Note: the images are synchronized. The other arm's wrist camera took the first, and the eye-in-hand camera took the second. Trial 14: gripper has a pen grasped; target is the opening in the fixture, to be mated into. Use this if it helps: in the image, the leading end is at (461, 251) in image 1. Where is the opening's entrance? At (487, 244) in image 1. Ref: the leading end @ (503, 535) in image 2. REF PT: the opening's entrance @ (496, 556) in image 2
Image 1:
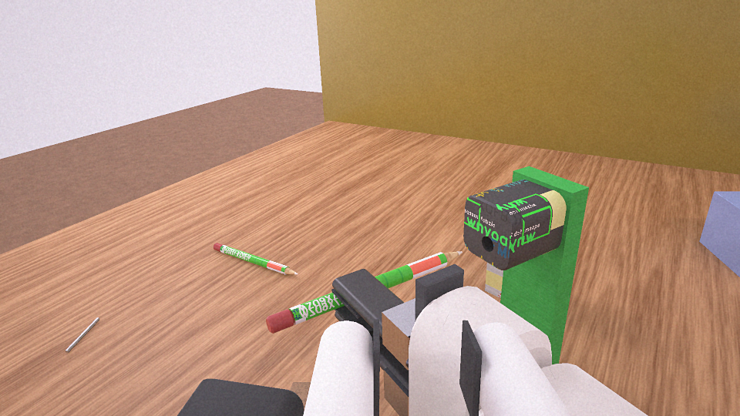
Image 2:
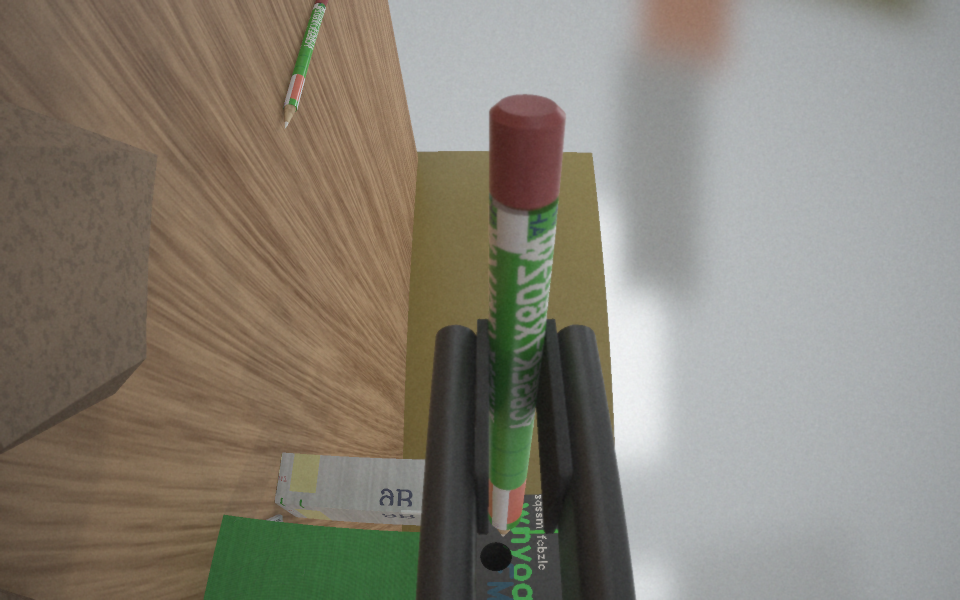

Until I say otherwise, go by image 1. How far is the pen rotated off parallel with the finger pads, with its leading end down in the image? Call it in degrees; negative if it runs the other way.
0.0

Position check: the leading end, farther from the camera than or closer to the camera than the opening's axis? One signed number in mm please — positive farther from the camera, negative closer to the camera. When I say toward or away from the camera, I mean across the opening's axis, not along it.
-1.5

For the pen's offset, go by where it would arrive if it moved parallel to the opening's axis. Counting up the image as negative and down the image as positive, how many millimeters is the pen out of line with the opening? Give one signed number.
-1.0 mm

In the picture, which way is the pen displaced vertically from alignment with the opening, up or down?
Up
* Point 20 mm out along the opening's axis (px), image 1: (462, 253)
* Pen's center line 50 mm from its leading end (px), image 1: (390, 279)
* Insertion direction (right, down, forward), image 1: [0.85, -0.25, 0.46]
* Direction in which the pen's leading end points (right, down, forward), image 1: [0.85, -0.25, 0.46]
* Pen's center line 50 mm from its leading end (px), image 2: (509, 444)
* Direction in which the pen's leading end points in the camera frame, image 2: [0.00, 0.72, 0.69]
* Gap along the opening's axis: 20.8 mm
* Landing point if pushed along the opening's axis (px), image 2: (501, 558)
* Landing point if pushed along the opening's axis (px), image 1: (488, 241)

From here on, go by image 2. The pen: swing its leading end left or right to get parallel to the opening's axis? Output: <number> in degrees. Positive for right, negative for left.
0.0

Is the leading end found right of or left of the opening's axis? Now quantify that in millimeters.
Right, 1.7 mm

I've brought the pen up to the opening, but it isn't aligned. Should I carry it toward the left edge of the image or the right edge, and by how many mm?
The left edge, 1.7 mm
